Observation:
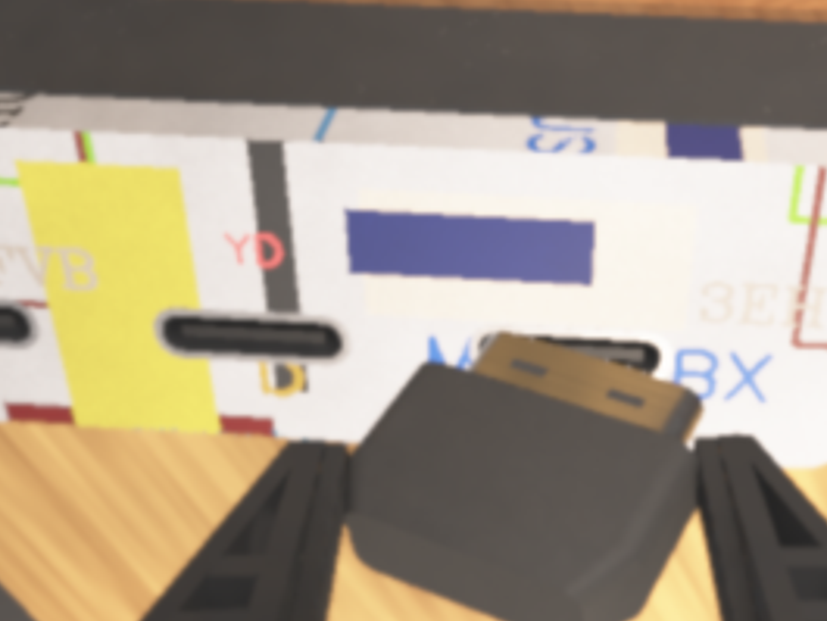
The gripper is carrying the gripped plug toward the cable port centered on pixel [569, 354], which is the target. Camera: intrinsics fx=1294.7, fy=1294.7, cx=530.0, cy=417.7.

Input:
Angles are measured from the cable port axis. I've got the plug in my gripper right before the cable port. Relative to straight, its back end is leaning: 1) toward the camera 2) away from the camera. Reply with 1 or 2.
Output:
2

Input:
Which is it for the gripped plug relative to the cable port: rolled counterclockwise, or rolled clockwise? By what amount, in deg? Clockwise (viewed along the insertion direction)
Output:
1 degree counterclockwise

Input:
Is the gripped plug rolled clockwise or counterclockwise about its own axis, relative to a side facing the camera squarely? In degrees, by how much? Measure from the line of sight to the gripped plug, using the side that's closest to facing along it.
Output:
24 degrees counterclockwise

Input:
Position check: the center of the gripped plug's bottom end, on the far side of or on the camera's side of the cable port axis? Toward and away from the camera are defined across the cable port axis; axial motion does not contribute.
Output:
camera's side

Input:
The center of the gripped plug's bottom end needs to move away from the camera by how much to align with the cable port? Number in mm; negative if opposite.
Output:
+21

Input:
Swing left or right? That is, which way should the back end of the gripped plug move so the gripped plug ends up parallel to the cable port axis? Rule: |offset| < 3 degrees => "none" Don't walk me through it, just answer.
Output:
right

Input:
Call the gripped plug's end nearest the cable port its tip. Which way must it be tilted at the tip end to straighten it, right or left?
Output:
left
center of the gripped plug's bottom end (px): (595, 374)
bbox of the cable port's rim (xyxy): [477, 330, 664, 377]
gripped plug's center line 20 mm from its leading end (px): (511, 504)
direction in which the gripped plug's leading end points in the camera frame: [0.45, -0.67, 0.59]
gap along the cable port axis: 36 mm
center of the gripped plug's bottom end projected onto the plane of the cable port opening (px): (603, 223)
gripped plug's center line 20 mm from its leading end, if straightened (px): (588, 489)
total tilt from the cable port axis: 26 degrees
